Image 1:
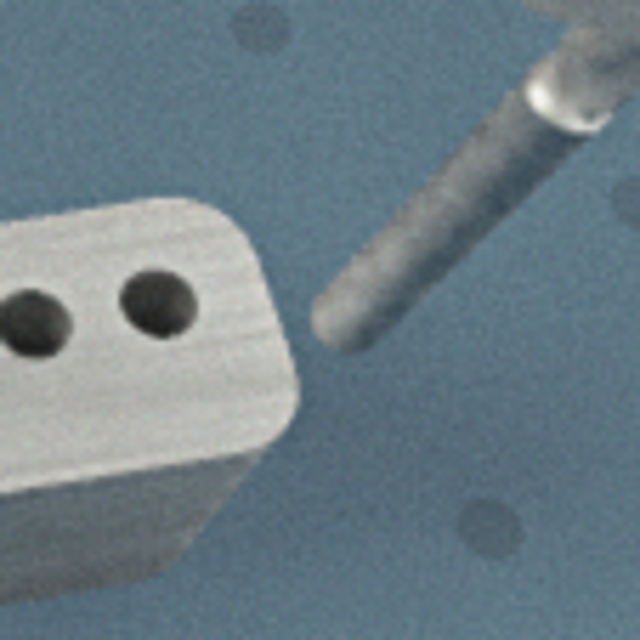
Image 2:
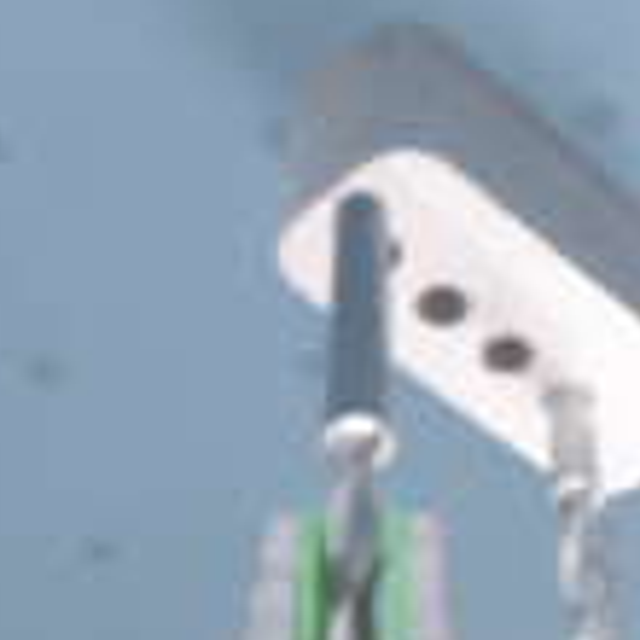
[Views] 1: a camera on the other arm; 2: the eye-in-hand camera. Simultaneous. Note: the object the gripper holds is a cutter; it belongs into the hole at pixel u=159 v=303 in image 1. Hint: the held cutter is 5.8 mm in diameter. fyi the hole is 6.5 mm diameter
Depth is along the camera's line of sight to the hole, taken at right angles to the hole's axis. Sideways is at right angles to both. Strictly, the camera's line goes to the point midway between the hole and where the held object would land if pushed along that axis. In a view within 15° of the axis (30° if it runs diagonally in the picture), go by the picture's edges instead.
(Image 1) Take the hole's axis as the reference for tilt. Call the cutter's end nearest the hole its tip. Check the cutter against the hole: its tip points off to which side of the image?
Left
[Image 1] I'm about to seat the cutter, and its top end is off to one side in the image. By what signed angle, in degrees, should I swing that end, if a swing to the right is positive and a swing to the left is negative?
-3°
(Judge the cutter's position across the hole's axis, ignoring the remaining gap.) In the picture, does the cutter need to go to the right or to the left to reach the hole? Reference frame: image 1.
It needs to go to the left.
